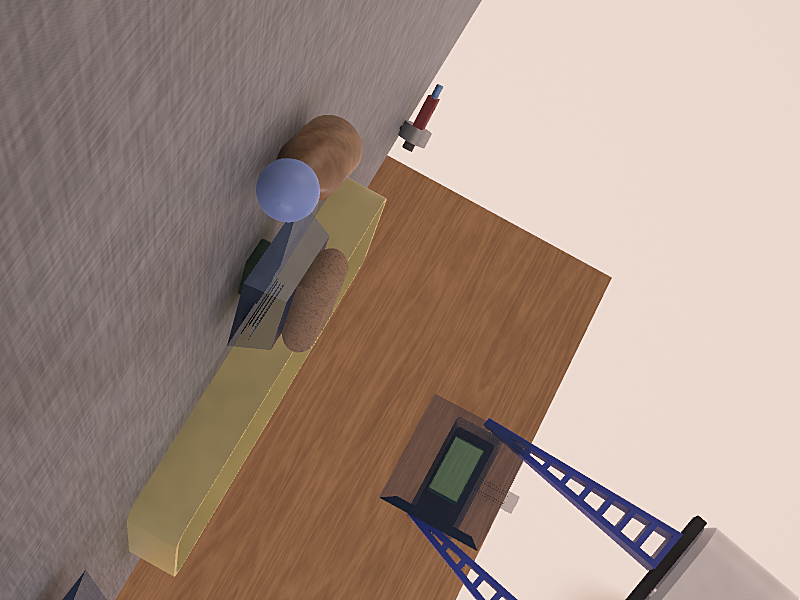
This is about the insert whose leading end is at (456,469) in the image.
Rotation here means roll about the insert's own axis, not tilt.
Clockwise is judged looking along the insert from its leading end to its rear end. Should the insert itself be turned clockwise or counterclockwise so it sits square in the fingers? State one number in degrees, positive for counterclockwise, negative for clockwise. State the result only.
-13
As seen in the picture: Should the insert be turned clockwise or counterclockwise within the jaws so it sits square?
Clockwise
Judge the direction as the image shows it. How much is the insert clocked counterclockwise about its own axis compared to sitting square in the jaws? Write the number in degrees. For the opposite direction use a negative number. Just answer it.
13
